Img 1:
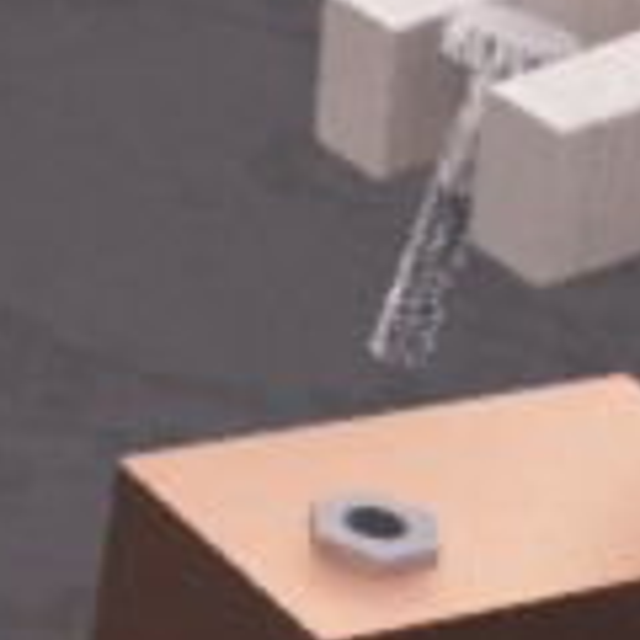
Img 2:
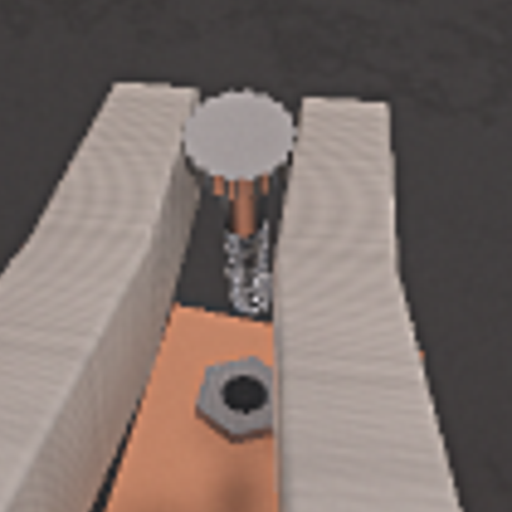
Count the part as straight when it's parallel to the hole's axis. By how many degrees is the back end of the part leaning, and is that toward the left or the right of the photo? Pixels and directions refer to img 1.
9°, toward the right.
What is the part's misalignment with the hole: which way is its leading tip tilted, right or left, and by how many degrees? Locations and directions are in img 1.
Left, 9 degrees
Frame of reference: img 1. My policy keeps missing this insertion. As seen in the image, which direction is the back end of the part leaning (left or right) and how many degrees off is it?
Right, 9 degrees
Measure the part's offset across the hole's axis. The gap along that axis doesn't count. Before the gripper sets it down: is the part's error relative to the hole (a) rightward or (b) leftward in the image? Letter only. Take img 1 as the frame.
b
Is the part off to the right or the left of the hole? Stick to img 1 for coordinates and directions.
It's off to the left.
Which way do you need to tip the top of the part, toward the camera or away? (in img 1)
toward
